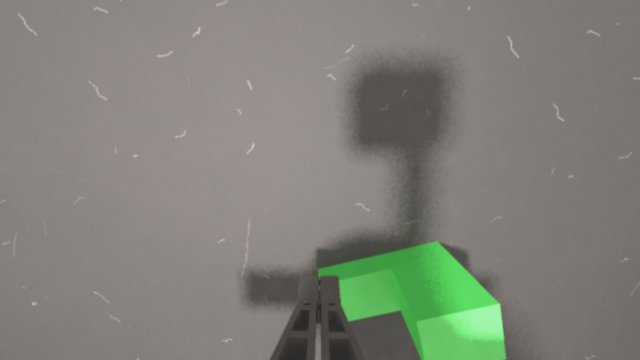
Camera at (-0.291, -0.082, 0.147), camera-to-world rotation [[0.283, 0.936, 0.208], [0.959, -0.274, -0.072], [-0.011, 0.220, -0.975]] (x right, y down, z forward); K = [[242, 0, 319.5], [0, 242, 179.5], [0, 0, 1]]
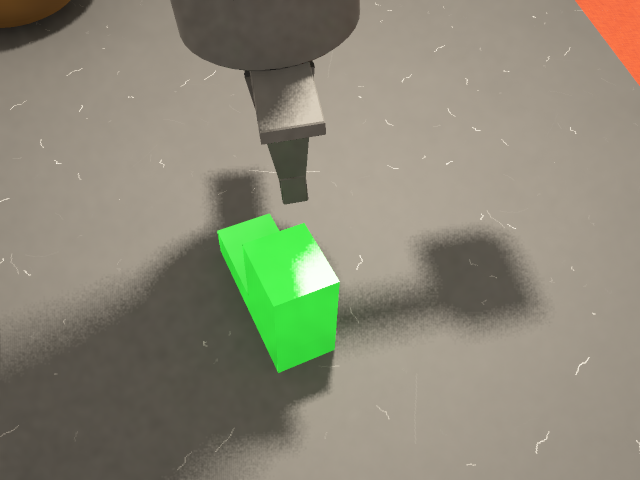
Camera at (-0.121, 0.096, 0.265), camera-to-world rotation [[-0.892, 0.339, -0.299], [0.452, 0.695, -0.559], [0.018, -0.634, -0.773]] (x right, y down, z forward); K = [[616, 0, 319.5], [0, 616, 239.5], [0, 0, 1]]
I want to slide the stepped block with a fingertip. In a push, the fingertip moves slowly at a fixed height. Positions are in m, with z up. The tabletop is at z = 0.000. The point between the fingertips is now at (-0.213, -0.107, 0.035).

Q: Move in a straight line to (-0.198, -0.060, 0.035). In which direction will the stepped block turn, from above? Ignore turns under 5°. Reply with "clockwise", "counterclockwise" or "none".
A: clockwise

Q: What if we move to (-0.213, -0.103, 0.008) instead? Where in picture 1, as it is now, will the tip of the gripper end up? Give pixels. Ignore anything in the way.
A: (325, 256)

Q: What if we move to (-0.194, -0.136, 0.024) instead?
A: (281, 312)

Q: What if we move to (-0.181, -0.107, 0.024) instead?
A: (335, 320)

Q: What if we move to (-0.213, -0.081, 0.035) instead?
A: (366, 273)

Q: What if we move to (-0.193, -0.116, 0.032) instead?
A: (314, 317)

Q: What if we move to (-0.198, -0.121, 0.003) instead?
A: (306, 279)
